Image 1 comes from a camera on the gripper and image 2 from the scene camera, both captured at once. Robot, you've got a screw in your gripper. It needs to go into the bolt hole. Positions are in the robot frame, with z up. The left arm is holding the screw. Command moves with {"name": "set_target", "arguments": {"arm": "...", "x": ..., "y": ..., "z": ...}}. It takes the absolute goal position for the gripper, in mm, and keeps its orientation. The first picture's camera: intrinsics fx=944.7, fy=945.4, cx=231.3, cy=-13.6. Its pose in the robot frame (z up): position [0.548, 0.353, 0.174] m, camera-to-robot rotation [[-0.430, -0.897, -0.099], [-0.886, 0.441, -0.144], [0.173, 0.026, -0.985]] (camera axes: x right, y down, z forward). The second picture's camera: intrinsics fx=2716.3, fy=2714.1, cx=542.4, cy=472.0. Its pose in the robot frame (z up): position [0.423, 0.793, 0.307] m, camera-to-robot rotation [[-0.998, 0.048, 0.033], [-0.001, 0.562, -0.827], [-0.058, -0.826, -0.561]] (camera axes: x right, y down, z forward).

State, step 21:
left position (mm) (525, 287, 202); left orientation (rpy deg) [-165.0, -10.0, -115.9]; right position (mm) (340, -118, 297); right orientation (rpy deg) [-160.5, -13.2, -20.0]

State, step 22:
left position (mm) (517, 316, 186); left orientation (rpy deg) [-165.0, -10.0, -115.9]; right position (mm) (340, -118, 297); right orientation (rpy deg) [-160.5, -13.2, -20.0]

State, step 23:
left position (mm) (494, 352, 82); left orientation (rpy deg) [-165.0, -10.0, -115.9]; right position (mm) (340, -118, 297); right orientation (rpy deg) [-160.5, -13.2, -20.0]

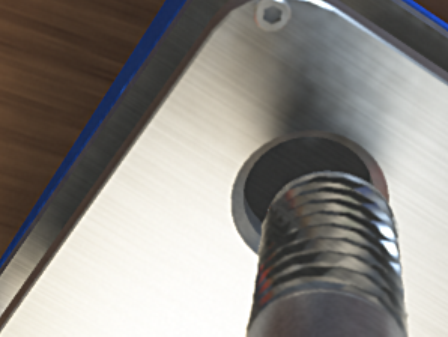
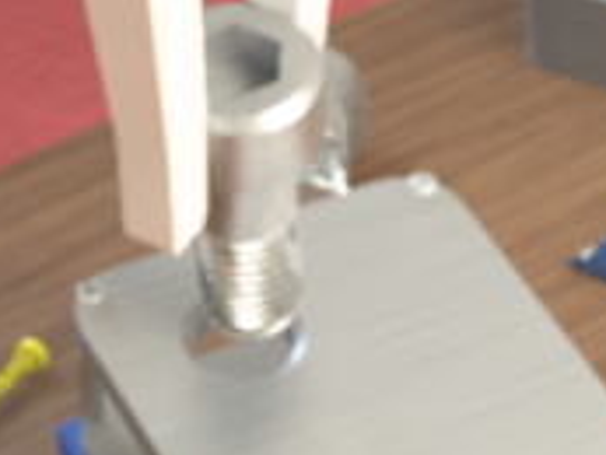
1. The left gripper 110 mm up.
{"name": "set_target", "arguments": {"arm": "left", "x": 494, "y": 352, "z": 192}}

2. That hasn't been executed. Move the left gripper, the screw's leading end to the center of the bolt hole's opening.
{"name": "set_target", "arguments": {"arm": "left", "x": 496, "y": 352, "z": 74}}

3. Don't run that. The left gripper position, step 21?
(525, 287, 202)
